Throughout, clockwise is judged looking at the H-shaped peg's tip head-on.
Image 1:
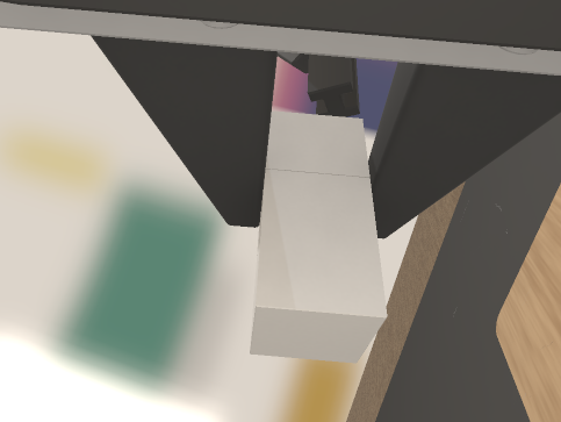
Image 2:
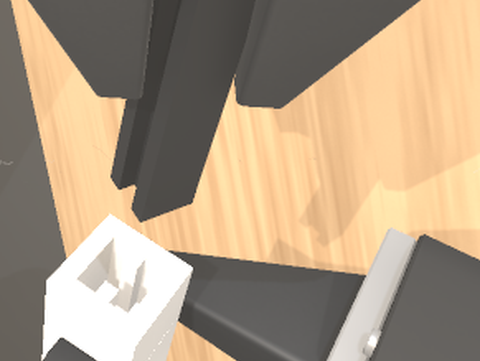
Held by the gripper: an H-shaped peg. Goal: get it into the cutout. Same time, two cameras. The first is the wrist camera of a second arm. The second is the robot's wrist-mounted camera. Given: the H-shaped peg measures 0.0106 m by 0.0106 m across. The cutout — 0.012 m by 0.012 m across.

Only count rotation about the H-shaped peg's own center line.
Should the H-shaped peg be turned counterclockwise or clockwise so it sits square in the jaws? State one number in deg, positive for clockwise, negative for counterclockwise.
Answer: -31
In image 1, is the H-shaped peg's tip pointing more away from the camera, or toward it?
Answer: Toward
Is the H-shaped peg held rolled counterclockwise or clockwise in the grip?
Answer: Clockwise
